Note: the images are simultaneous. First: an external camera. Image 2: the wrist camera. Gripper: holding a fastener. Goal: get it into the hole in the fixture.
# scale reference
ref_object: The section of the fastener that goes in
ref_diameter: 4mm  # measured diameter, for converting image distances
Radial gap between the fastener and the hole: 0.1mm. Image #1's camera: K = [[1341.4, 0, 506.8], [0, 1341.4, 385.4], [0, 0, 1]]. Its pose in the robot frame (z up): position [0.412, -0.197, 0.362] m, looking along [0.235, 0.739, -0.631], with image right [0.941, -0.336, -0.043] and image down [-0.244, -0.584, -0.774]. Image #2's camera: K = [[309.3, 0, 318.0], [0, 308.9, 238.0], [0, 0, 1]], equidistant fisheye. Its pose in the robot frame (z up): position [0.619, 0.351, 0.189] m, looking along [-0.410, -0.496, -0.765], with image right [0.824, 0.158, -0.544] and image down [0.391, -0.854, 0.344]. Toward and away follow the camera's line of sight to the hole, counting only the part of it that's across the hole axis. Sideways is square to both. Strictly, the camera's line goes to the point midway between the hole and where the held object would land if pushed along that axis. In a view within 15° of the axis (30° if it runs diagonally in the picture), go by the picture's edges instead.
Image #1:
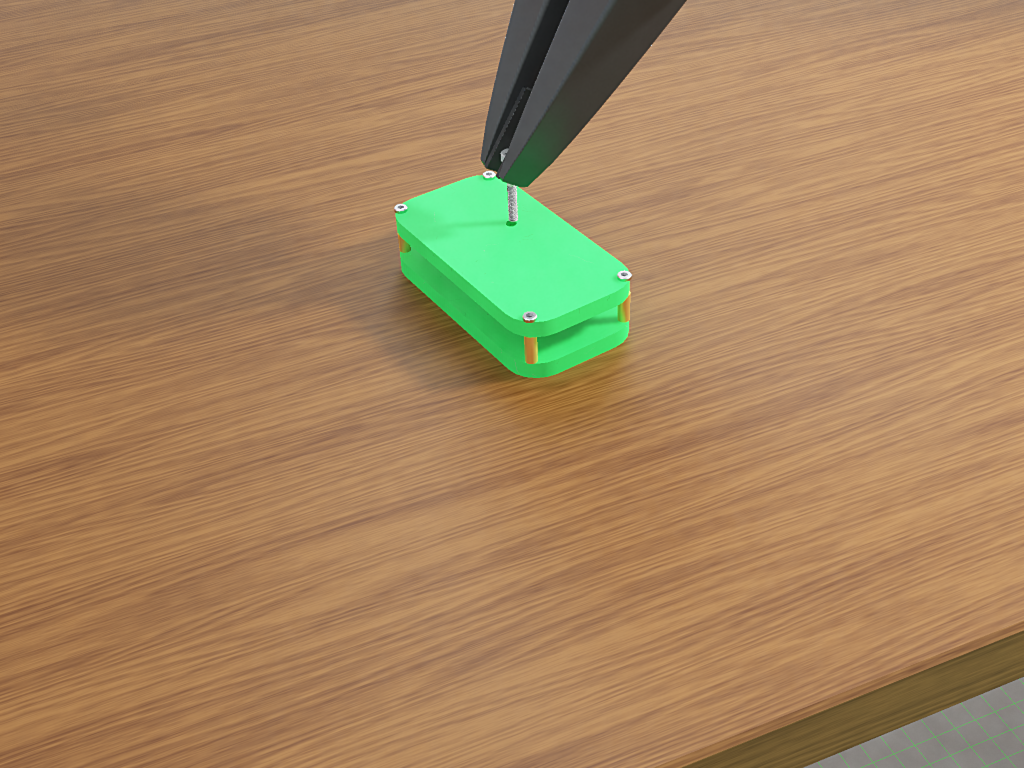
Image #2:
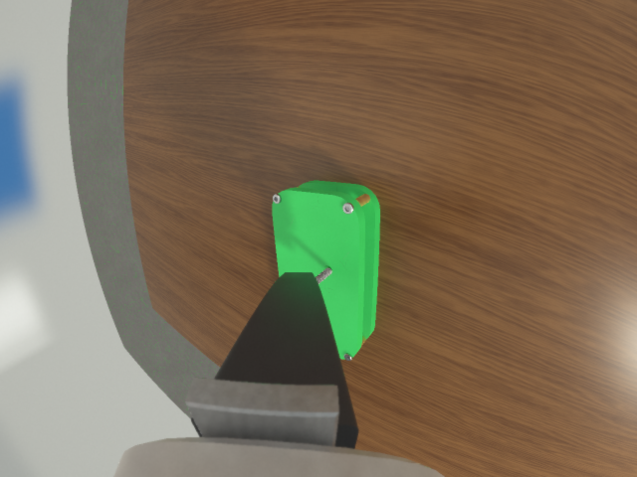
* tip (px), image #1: [513, 219]
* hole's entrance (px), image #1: [511, 223]
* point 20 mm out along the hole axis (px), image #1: [509, 181]
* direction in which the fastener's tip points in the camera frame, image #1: [0.04, 0.77, 0.63]
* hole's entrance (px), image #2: [328, 269]
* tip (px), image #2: [328, 270]
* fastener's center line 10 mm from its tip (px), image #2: [318, 279]
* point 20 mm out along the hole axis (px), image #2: [307, 286]
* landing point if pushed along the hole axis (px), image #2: [330, 269]
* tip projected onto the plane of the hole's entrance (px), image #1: [513, 222]
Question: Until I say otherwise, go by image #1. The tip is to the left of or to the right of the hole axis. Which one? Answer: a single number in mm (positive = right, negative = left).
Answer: 1
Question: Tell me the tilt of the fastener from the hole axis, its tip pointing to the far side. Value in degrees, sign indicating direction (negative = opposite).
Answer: 0.0
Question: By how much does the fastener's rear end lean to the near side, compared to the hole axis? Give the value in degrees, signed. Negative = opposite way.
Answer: 0.0
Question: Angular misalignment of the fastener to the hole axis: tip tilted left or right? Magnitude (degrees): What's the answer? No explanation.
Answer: 0.0°
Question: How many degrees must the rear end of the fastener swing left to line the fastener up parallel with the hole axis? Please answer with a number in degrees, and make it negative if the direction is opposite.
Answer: 0.0
